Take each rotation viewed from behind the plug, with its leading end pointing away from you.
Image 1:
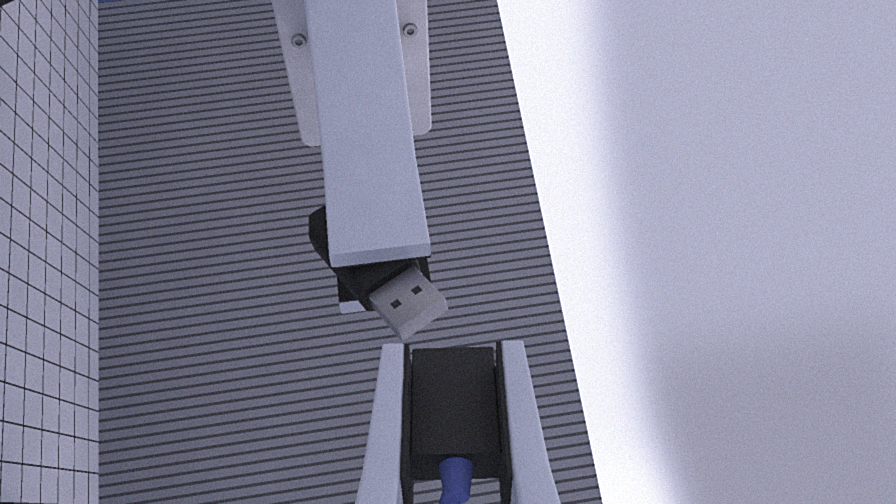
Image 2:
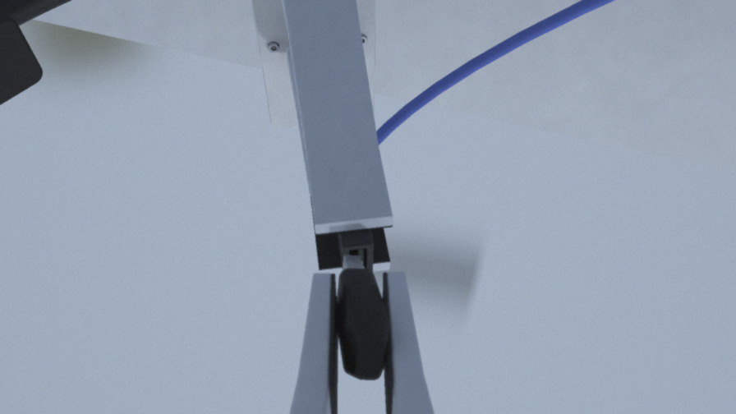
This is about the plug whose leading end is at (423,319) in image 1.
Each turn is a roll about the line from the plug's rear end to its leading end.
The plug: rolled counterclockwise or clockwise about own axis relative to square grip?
clockwise
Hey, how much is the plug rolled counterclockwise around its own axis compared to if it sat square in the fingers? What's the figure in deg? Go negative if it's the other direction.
-7
